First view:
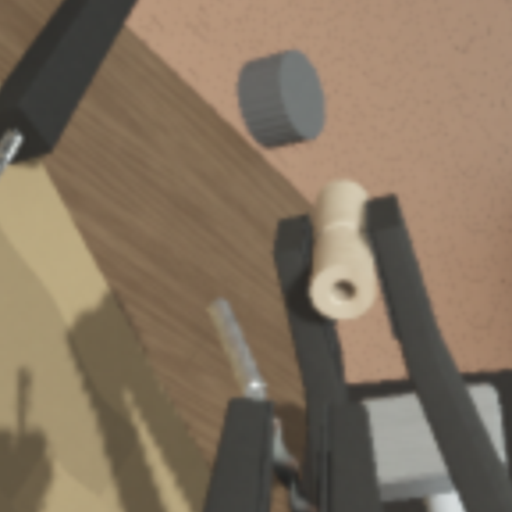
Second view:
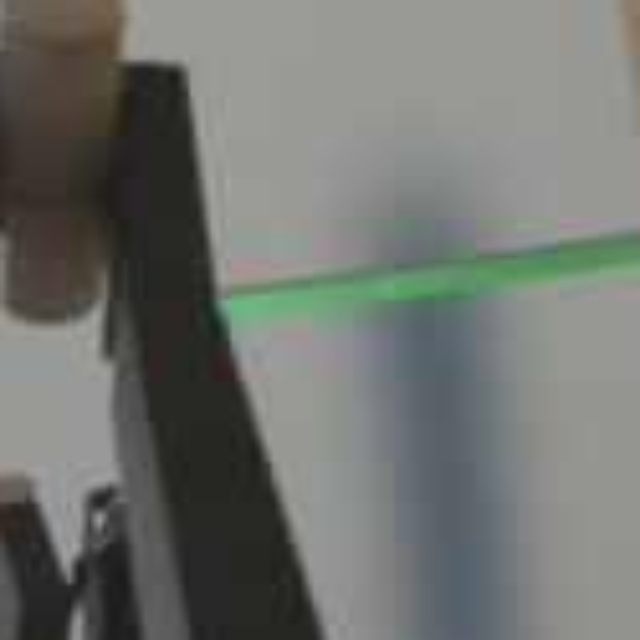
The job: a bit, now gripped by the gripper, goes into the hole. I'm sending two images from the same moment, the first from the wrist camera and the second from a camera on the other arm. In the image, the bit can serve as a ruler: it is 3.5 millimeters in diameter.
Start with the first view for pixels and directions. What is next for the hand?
Swing the bit's back end 19 deg left, pivoting on its leading end. Move the bit 20.9 mm right and 1.9 mm to the far side. Then guide it straight in.
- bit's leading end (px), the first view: (218, 307)
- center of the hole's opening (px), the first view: (343, 292)
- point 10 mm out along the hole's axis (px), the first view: (343, 324)
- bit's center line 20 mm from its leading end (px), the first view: (249, 379)
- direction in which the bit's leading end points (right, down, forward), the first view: [-0.29, -0.61, 0.74]
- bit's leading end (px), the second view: (219, 319)
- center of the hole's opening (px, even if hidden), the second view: (46, 288)
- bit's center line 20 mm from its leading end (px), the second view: (150, 448)
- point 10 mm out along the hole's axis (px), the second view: (42, 360)
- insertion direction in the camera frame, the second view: [0.05, -0.86, -0.51]
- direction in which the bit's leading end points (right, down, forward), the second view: [0.35, -0.85, -0.39]
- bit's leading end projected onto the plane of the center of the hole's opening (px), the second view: (231, 244)
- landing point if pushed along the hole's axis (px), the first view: (224, 274)

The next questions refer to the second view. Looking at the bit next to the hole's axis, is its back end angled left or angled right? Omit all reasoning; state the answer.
left

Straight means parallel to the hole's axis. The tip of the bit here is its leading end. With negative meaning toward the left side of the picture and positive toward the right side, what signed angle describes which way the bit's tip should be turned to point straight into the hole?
-17°
